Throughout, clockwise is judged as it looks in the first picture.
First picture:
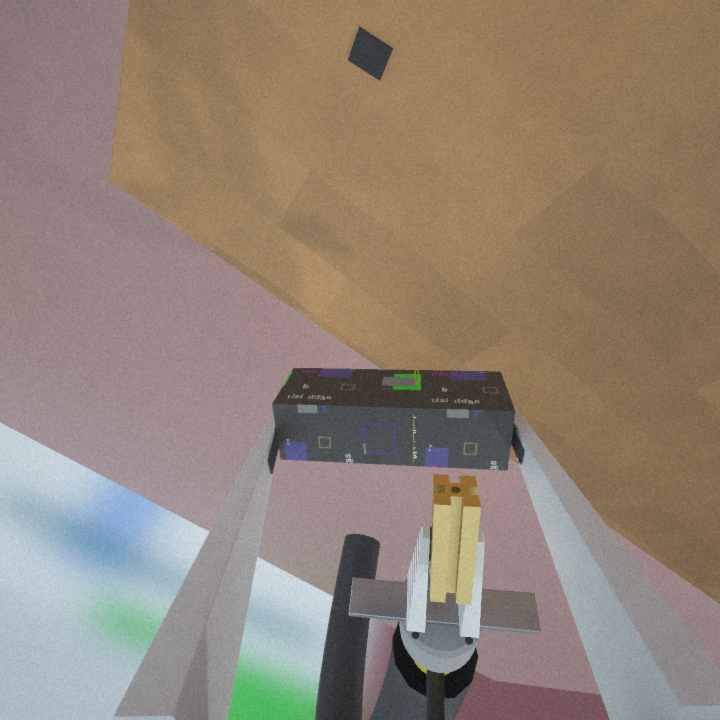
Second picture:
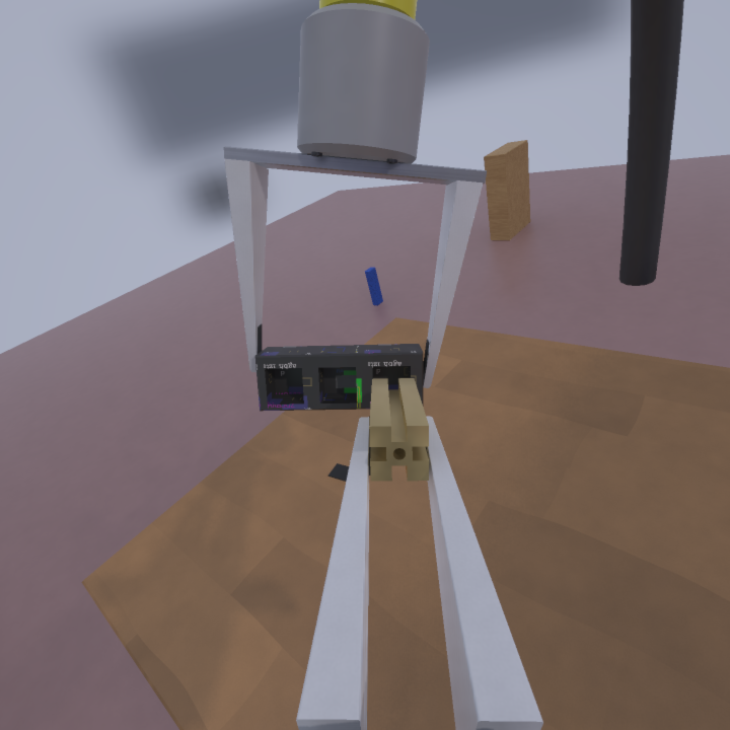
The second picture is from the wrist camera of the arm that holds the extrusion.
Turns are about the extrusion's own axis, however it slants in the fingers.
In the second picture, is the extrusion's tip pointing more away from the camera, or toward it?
away
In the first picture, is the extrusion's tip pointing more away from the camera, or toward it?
toward
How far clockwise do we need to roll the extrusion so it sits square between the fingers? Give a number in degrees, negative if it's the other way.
0
